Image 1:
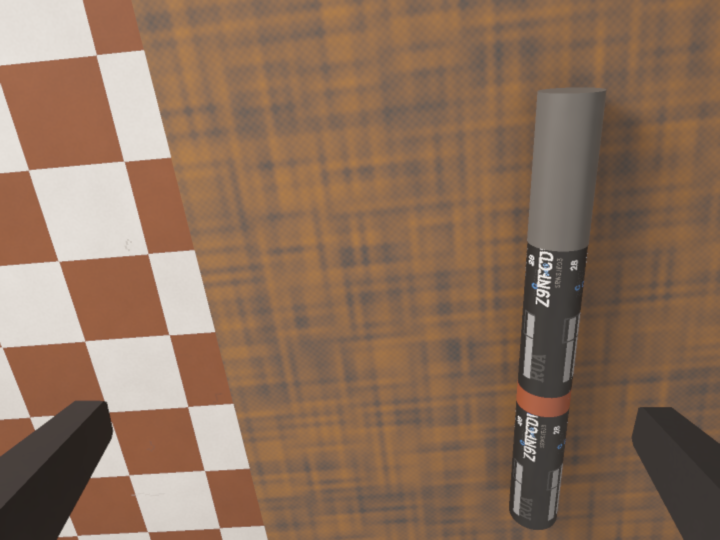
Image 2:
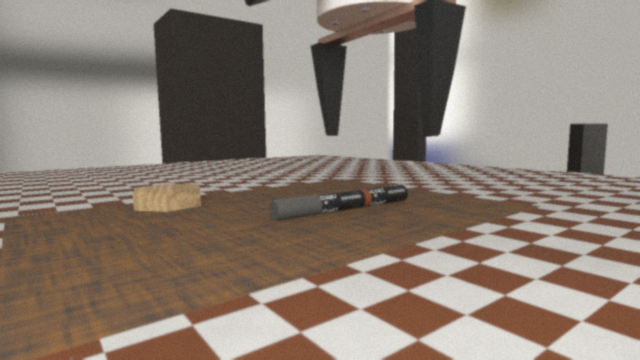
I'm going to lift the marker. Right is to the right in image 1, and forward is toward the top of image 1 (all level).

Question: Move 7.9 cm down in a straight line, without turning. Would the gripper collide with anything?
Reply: Yes
